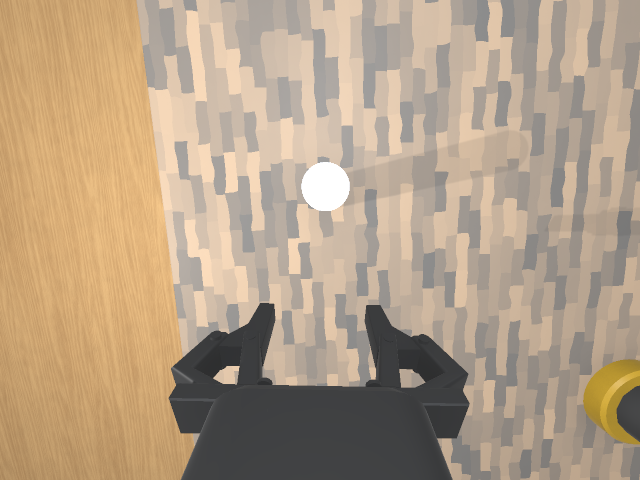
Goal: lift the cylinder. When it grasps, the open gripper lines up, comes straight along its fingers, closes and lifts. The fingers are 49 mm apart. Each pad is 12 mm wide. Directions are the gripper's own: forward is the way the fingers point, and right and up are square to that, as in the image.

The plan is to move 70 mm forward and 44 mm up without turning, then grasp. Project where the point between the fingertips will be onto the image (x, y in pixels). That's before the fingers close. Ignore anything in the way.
(321, 202)

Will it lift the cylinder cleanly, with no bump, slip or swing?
Yes
